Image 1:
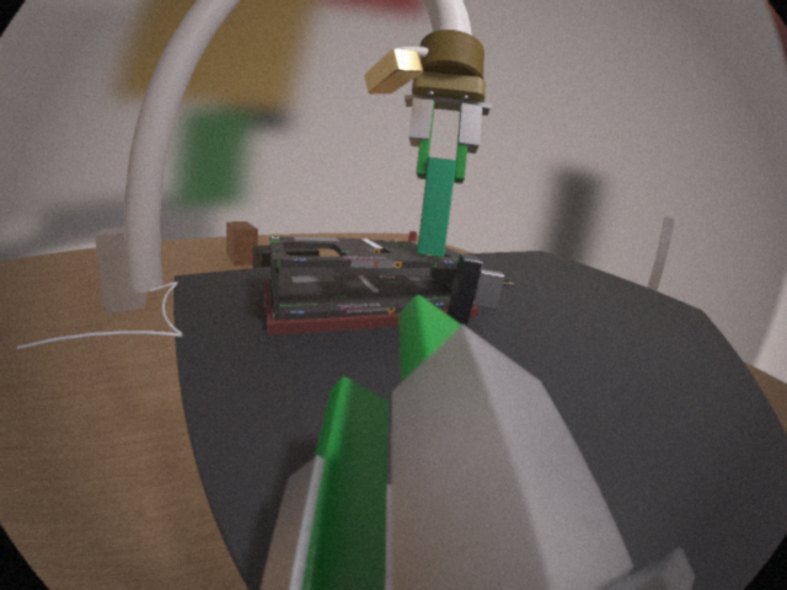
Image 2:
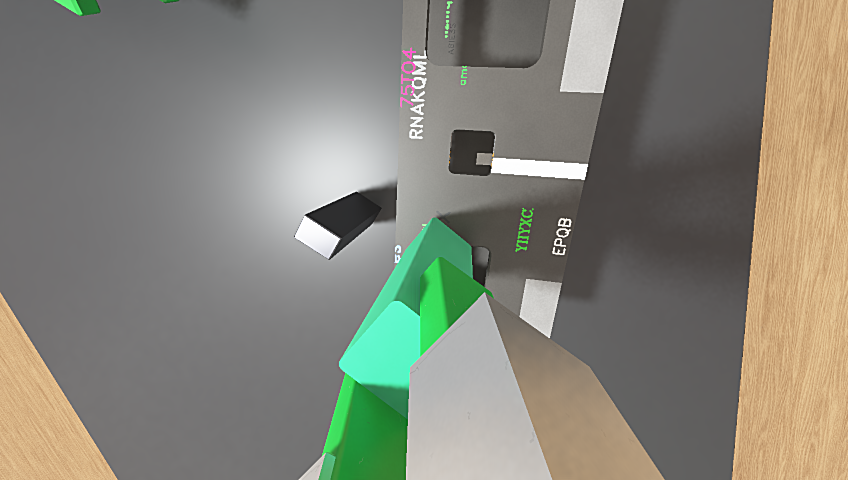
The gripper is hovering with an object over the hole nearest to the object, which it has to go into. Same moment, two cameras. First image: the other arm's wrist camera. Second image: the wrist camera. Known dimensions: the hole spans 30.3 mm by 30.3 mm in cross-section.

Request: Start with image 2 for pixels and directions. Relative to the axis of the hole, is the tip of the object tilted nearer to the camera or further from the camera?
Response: further
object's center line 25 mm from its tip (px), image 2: [432, 266]
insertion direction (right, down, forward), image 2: [0.16, -0.30, 0.94]
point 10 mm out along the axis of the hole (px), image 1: [435, 243]
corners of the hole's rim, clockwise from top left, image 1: [414, 248], [437, 249], [453, 256], [429, 255]
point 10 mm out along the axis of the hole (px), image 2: [458, 279]
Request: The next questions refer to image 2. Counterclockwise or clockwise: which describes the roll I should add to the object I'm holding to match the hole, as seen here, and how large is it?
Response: Counterclockwise, 35°.
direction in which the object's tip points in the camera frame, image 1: [-0.10, 0.95, 0.29]
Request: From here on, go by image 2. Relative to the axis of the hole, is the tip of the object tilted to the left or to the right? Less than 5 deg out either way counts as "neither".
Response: neither
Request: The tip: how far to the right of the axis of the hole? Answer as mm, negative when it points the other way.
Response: -13.9
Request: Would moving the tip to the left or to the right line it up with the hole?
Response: right
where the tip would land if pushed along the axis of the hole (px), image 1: [430, 255]
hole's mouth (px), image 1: [433, 252]
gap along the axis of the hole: 3.1 mm
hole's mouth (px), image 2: [459, 271]
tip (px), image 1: [430, 252]
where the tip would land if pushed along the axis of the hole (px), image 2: [438, 247]
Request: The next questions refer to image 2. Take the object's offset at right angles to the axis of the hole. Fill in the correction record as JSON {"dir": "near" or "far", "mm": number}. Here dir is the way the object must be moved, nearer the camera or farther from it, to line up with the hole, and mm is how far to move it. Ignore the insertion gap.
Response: {"dir": "far", "mm": 10.9}
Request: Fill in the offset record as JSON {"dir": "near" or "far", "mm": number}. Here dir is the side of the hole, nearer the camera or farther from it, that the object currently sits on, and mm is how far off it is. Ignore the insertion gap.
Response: {"dir": "near", "mm": 10.9}
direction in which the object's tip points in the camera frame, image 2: [0.14, -0.27, 0.95]
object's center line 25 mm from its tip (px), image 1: [434, 227]
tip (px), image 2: [437, 249]
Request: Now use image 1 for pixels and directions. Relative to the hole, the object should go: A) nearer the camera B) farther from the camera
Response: B
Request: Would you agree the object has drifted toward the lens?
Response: Yes
